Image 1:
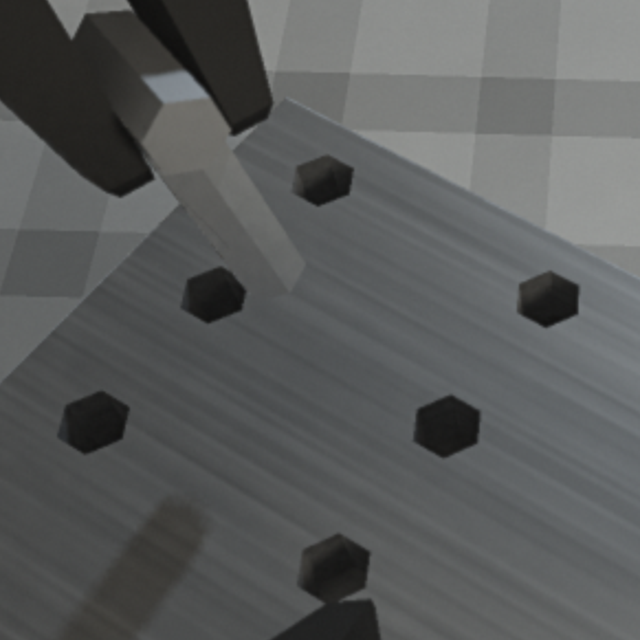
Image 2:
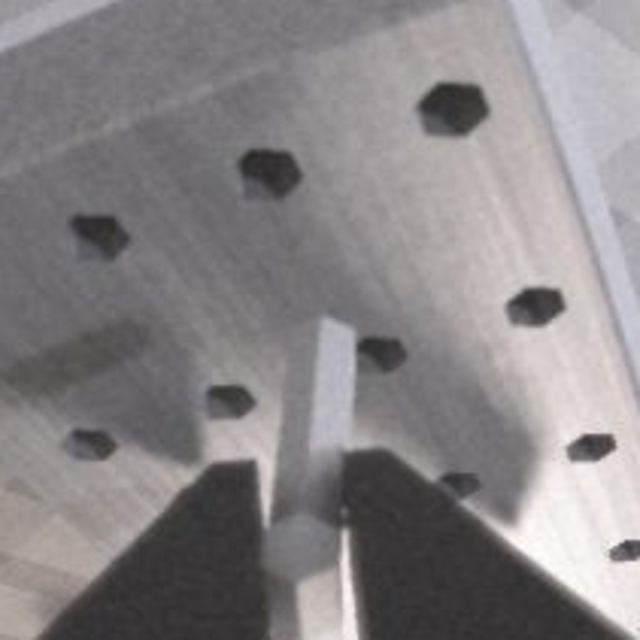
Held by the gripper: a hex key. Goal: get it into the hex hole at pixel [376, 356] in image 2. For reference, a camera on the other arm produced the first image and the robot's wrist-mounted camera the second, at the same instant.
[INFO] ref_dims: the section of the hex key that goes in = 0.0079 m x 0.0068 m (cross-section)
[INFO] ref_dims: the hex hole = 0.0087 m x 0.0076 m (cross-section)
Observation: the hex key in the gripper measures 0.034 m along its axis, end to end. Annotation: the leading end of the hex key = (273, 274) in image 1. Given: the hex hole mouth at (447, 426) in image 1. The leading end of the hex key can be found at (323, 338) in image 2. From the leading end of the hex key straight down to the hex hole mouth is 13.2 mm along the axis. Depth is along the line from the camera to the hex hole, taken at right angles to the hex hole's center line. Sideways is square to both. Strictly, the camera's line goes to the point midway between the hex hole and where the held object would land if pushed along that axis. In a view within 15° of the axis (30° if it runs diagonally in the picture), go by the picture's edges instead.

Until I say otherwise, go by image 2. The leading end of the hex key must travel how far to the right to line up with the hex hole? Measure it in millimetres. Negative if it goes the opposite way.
5.9
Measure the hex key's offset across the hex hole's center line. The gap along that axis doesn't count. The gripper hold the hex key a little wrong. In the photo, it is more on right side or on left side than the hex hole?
Left side
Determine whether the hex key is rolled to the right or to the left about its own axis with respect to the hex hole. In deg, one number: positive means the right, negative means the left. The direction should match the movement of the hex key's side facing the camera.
19
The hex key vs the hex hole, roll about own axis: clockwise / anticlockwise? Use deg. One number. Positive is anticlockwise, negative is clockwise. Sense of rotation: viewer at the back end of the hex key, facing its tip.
-19
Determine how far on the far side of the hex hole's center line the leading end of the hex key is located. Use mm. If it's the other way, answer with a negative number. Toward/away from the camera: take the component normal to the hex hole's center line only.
-20.8
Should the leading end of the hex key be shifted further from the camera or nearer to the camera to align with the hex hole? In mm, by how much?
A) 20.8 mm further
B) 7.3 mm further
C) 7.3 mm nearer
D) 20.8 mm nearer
A
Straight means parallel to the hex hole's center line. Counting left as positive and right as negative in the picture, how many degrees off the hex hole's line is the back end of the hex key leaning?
8°
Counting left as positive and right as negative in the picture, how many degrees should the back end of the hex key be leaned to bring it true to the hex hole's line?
-8°
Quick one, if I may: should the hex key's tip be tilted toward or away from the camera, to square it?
Toward
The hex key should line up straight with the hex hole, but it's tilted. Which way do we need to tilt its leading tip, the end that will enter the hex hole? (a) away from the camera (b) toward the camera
b
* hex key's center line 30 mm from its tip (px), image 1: (131, 73)
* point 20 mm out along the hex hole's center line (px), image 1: (421, 327)
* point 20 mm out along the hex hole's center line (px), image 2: (393, 486)
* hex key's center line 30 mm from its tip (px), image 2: (302, 569)
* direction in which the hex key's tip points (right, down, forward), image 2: [0.08, -0.75, 0.66]
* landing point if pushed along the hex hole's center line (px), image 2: (314, 251)
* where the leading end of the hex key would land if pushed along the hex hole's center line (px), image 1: (302, 341)
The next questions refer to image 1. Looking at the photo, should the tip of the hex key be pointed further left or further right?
It should be pointed further left.
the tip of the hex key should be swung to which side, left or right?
left
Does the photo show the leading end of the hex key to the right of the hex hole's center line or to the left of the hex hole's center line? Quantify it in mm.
left, 12.8 mm
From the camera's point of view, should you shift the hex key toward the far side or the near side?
The near side
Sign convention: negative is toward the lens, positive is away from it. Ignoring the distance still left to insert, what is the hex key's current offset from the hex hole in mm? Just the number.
17.4
